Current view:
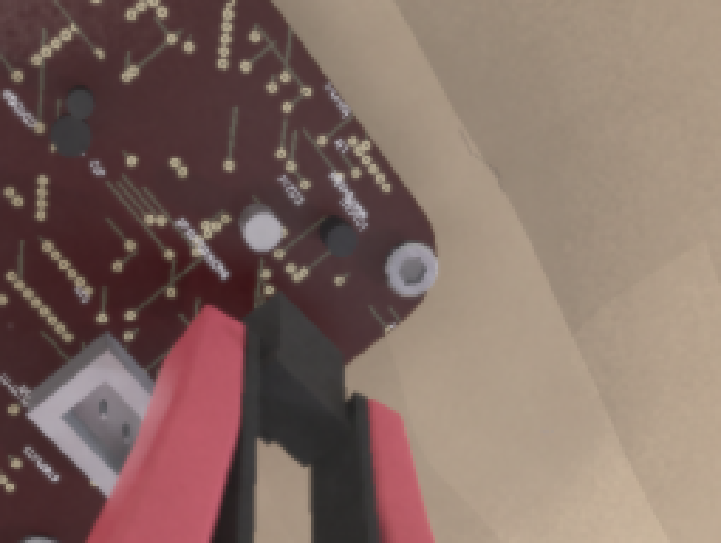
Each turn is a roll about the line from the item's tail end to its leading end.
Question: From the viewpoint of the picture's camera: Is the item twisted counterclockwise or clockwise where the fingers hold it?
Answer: clockwise
